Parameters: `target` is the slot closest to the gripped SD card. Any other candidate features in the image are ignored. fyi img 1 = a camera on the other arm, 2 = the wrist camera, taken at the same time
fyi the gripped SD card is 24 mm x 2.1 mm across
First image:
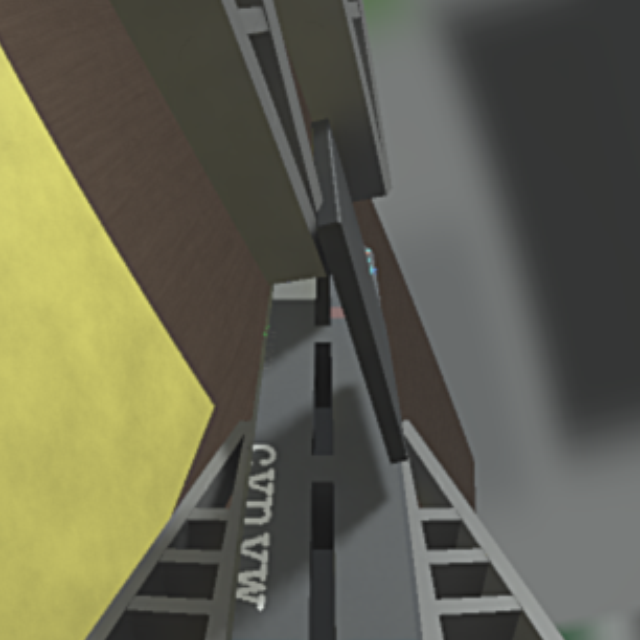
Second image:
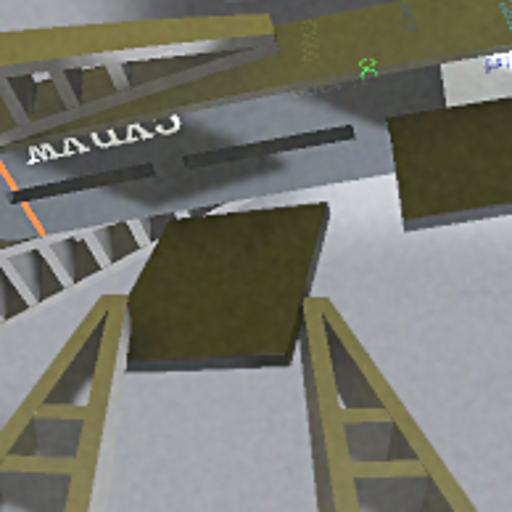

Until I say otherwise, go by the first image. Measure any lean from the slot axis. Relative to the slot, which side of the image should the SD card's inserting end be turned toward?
Left

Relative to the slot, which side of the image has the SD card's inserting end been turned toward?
Right

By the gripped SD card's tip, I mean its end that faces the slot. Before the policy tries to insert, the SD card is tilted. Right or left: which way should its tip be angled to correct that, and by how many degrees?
Left, 15 degrees

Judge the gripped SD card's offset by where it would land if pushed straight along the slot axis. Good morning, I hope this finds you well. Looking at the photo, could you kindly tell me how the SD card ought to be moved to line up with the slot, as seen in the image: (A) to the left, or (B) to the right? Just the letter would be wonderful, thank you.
A

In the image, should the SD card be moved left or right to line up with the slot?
Left

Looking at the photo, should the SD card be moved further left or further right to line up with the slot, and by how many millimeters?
Further left, 8.6 mm

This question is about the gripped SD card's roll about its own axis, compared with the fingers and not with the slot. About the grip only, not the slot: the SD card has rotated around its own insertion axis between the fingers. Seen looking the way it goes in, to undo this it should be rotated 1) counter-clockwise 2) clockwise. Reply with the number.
2

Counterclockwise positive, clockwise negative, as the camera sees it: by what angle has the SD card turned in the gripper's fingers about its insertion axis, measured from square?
17°

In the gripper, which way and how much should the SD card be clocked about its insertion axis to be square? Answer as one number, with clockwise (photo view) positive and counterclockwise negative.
17°

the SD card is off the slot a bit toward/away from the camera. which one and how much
toward, 4.4 mm

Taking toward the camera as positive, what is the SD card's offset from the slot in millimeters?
4.4 mm

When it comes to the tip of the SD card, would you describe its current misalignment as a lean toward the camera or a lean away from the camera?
Away
